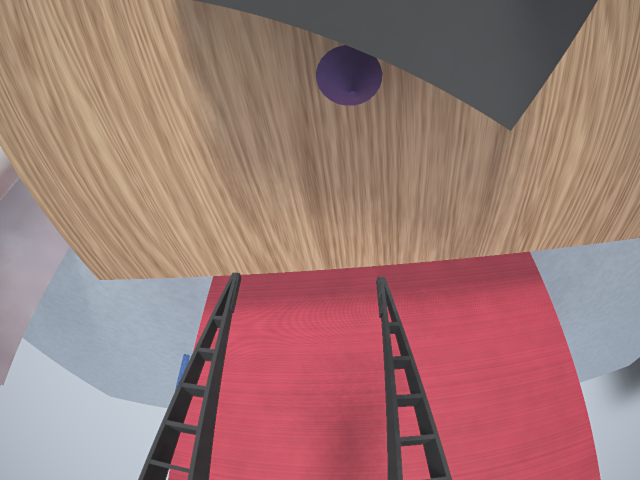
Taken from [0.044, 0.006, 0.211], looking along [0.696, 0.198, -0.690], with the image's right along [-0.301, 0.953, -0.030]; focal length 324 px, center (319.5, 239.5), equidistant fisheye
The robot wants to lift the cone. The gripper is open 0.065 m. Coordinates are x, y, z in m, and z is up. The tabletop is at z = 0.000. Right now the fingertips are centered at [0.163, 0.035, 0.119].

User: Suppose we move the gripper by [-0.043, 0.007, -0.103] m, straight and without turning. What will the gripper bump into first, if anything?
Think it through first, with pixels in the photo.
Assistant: Path of the gripper's tip: [307, 277] to [347, 109]
Height above the table: 0.119 m to 0.016 m
Nothing is in the way.
Answer: Nothing

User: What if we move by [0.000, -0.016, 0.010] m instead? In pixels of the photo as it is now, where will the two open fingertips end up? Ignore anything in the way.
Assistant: [203, 284] and [345, 290]

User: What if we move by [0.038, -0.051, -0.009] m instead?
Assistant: [155, 279] and [260, 286]

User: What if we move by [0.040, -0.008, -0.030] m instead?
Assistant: [229, 270] and [332, 273]

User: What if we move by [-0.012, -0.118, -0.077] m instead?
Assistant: [103, 130] and [186, 119]

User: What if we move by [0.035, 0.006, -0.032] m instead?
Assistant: [252, 268] and [356, 271]

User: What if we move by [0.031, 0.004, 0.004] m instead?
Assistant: [240, 313] and [359, 317]

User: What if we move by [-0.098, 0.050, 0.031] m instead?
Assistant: [476, 186] and [632, 204]
